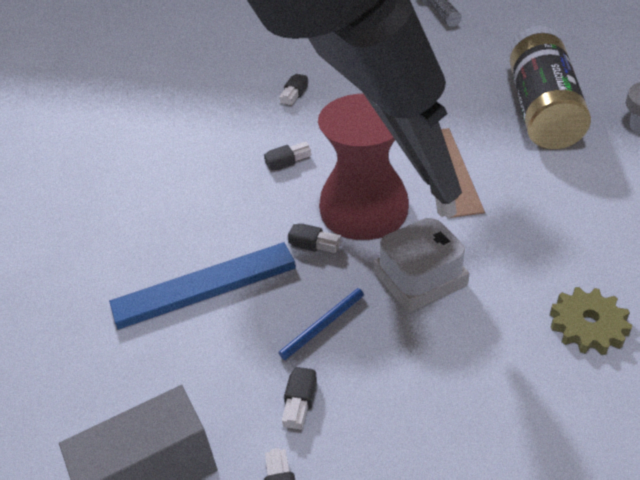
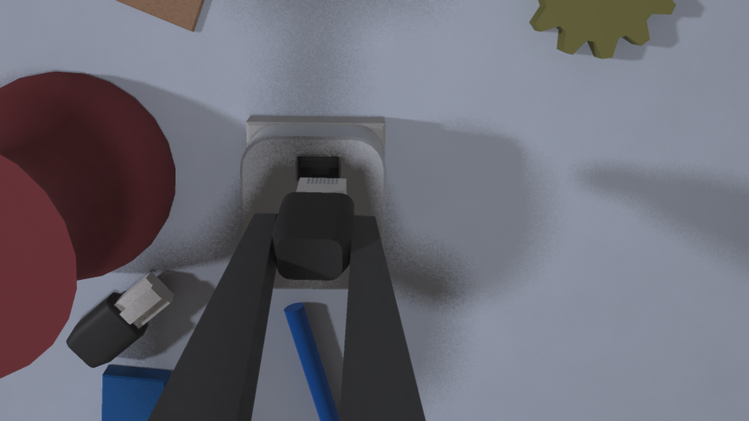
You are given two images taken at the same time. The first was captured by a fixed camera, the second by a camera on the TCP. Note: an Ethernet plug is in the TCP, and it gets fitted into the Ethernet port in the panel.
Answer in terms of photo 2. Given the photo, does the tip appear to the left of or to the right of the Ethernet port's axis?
right
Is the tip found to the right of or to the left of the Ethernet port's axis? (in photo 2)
right
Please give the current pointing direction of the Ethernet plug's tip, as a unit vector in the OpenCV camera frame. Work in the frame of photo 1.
[0.22, 0.67, 0.71]
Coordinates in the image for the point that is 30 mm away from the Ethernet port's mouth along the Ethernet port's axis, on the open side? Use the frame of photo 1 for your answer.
[444, 204]
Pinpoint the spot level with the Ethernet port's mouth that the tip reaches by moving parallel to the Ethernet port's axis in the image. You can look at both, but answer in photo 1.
[444, 240]
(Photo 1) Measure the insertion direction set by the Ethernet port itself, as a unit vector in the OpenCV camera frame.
[0.07, 0.70, 0.71]
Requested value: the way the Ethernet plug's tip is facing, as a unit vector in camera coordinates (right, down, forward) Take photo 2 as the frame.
[0.02, -0.42, 0.91]
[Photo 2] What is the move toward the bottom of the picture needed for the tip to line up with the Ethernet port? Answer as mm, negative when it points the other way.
0
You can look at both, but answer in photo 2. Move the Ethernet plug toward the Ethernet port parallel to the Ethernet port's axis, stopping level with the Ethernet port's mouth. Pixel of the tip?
[326, 166]
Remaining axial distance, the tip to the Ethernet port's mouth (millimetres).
26 mm
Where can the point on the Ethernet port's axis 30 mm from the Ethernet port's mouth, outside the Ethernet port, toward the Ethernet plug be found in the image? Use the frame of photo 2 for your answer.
[313, 196]
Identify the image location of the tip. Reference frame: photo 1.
[446, 211]
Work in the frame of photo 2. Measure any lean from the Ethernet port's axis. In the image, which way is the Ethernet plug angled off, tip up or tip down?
Tip up
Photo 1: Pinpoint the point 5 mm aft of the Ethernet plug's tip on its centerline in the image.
[446, 205]
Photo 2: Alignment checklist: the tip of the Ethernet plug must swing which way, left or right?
left
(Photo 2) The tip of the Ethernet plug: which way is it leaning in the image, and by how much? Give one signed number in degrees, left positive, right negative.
-3°
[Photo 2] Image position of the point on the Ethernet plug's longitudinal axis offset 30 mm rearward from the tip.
[312, 244]
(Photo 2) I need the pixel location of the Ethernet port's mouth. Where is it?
[318, 168]
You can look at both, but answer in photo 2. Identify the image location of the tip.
[323, 189]
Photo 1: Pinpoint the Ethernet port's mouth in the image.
[441, 238]
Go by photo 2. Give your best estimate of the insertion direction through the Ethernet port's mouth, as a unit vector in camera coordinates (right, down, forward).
[-0.03, -0.29, 0.96]
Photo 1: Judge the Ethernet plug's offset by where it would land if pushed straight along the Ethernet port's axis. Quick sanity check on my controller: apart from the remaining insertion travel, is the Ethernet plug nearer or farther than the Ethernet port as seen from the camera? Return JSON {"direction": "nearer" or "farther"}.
{"direction": "nearer"}
